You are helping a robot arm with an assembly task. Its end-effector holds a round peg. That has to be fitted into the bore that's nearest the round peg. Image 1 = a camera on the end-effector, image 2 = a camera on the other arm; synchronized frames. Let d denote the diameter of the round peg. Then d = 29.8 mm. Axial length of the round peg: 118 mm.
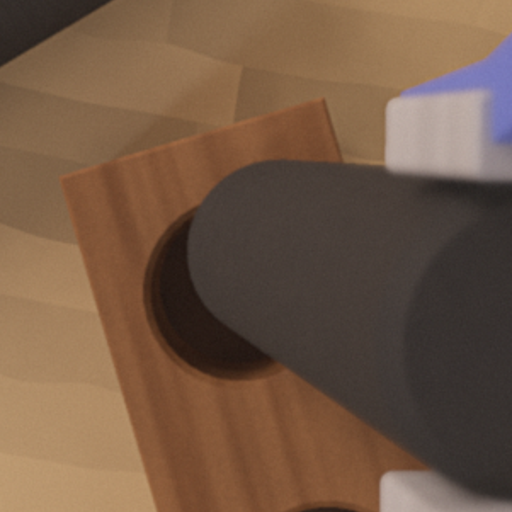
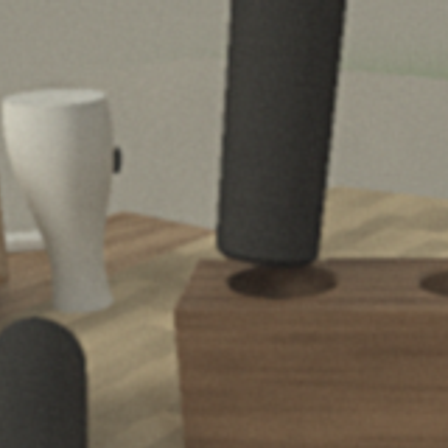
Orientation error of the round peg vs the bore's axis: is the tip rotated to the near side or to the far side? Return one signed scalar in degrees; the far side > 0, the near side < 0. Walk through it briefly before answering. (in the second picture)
If it were straight, the round peg would be seen about 75° from end-on
It's seen about 82° from end-on
Its rear end leans 82 - 75 = 7° to the far side, so its tip points to the near side
So: -7

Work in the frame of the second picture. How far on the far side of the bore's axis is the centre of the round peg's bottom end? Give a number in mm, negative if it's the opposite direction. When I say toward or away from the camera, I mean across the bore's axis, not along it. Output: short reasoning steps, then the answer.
Tip at (266, 258), bore at (283, 280)
Gap along the axis ≈ 3.9 mm
Pushed straight in, it lands at (267, 272)
Its miss has a component of 8.5 px to the far side
Scale that way ≈ 1.06 px/mm
Offset = 8.5 / 1.06 = 8.0 mm
So: 8.0

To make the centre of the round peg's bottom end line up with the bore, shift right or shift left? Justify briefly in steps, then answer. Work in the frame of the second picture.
Tip at (266, 258), bore at (283, 280)
Gap along the axis ≈ 3.9 mm
Pushed straight in, it lands at (267, 272)
Its miss has a component of 15.9 px left
Scale that way ≈ 3.52 px/mm
Offset = 15.9 / 3.52 = 4.5 mm
So: right

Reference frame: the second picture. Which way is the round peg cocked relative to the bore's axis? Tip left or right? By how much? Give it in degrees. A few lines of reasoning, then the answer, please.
Tip at (266, 258)
50 mm back along its center line: (284, 55)
If it were straight, that would be at (260, 55)
The difference has a component of 23.9 px right
At about 3.87 px/mm, that's 23.9 / 3.87 = 6.2 mm
Its rear end leans asin(6.2 / 50) = 7° that way, so its tip points left
So: 7° left

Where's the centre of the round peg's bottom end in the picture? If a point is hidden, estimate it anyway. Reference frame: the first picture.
(275, 249)

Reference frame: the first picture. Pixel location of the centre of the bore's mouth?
(239, 292)

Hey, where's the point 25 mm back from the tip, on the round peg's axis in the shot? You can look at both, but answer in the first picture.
(309, 261)

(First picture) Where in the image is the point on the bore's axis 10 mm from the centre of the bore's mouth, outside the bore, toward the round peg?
(240, 294)

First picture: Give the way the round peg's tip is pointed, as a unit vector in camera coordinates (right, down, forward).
[-0.05, -0.06, 1.00]

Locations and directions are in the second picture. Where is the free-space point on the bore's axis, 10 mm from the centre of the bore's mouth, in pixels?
(282, 243)

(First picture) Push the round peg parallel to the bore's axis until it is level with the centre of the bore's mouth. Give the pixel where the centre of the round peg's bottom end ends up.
(274, 249)
